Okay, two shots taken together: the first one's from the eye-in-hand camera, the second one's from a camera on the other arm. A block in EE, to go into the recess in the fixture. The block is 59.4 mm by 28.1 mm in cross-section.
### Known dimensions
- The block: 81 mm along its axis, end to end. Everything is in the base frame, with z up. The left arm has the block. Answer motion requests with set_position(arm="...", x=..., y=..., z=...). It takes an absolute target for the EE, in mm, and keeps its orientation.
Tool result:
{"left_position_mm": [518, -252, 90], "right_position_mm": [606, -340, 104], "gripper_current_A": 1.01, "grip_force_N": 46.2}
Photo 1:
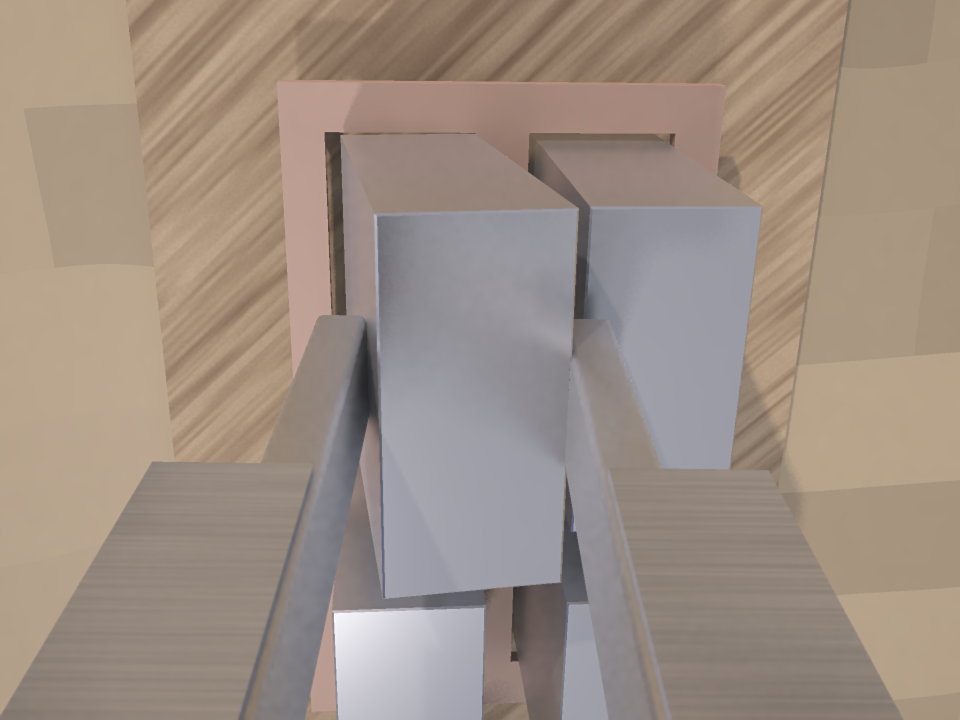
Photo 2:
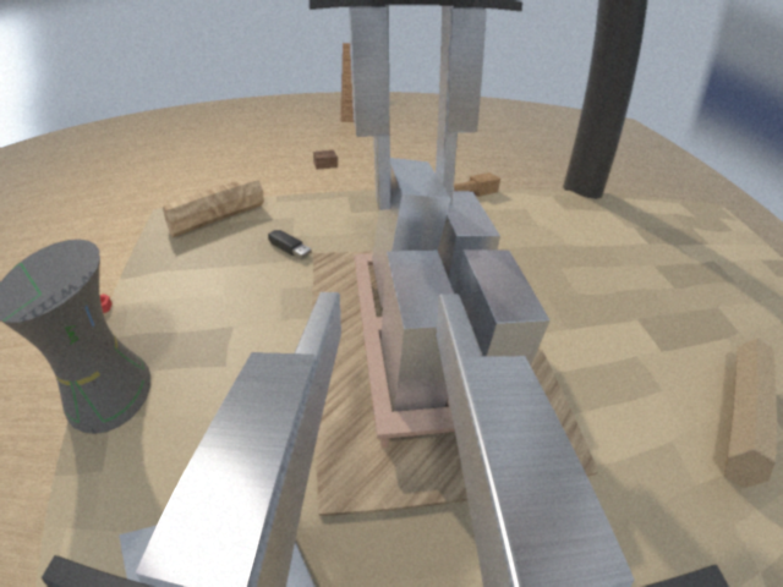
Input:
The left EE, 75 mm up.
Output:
set_position(arm="left", x=518, y=-252, z=165)

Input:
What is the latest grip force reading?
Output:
46.2 N
